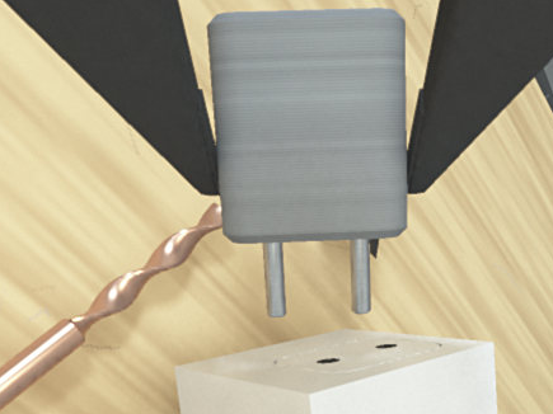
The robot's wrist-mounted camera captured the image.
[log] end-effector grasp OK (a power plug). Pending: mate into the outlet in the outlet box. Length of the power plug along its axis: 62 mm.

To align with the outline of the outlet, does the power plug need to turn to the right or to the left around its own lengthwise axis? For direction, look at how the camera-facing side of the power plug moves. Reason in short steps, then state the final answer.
Across its tip, its midline runs from x=267, y=316 to x=370, y=312
Matched to the outlet, that would run from x=277, y=323 to x=357, y=306
So it's rolled about 38° to the left
=> Right

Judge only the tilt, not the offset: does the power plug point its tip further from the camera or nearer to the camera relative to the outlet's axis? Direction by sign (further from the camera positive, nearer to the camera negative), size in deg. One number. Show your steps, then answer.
Tip at x=319, y=314
50 mm back along its center line: x=308, y=77
If it were straight, that would be at x=296, y=81
The difference has a component of 3.5 px nearer to the camera
At about 0.87 px/mm, that's 3.5 / 0.87 = 4.0 mm
Its back end leans asin(4.0 / 50) = 5° that way, so its tip points further from the camera
=> 5

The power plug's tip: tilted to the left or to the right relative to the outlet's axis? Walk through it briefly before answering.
Tip at x=319, y=314
50 mm back along its center line: x=308, y=77
If it were straight, that would be at x=296, y=81
The difference has a component of 13.2 px to the right
At about 4.78 px/mm, that's 13.2 / 4.78 = 2.8 mm
Its back end leans asin(2.8 / 50) = 3° that way, so its tip points to the left
=> Left

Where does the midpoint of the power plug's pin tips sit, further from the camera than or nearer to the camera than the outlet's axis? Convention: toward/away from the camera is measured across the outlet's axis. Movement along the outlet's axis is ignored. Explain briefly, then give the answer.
Tip at x=319, y=314, outlet at x=358, y=353
Gap along the axis ≈ 12.1 mm
Pushed straight in, it lands at x=324, y=366
Its miss has a component of 10.4 px nearer to the camera
Scale that way ≈ 0.82 px/mm
Offset = 10.4 / 0.82 = 12.7 mm
=> Nearer

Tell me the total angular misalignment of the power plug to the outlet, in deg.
6 degrees

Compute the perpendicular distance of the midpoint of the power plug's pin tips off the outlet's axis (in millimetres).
15.1 mm
